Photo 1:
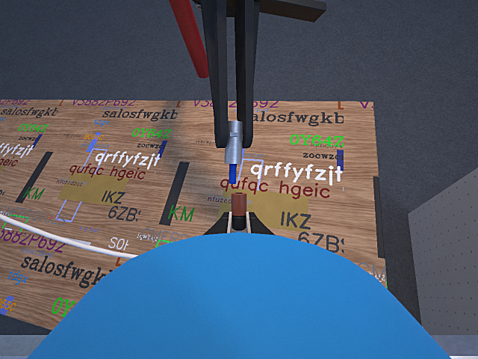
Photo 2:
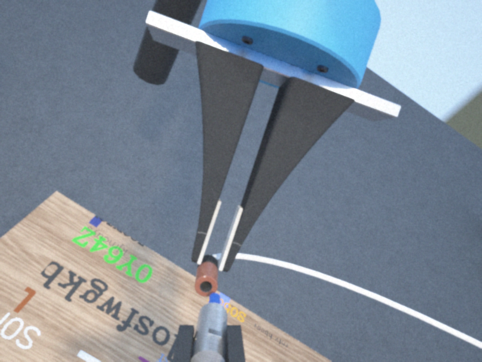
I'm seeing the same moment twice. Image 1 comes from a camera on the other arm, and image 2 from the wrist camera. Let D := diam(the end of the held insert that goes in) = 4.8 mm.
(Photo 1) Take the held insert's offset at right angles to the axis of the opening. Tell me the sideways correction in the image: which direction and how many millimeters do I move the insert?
Right, 4 mm

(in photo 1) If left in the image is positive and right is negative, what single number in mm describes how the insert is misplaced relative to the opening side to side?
+4 mm

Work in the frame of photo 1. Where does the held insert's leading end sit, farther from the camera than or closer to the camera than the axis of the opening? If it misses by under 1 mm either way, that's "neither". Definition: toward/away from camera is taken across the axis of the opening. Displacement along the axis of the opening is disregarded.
neither

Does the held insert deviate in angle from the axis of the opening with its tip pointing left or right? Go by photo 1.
left

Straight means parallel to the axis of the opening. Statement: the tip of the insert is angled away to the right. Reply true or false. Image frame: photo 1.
false

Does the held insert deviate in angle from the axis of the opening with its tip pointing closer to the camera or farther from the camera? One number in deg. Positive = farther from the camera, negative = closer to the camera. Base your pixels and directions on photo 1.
0
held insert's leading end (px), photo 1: [232, 183]
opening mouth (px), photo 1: [239, 193]
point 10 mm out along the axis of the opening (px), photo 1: [239, 177]
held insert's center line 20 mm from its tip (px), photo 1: [233, 152]
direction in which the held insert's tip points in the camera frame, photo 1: [-0.04, 1.00, 0.06]
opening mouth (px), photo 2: [206, 286]
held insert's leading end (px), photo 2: [214, 297]
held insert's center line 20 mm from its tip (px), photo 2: [211, 326]
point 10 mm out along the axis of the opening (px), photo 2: [204, 299]
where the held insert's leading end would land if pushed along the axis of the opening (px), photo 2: [215, 289]
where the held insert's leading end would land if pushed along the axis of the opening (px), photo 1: [232, 193]
